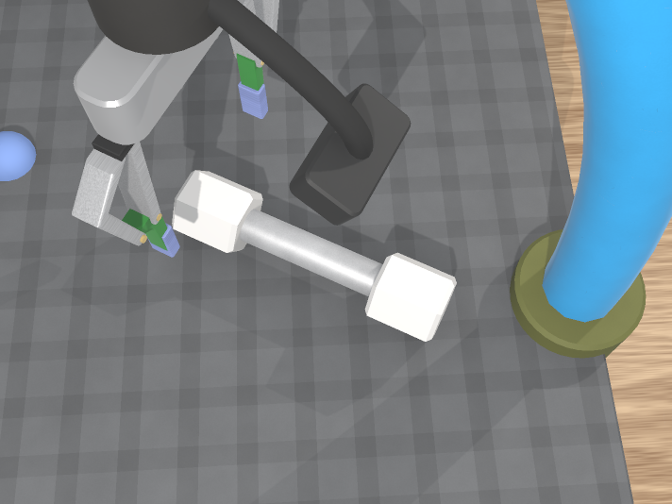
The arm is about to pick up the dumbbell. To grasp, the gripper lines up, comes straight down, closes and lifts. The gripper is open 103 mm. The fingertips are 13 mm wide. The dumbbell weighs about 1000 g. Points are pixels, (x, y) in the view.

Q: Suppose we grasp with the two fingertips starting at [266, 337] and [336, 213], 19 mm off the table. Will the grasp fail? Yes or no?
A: No
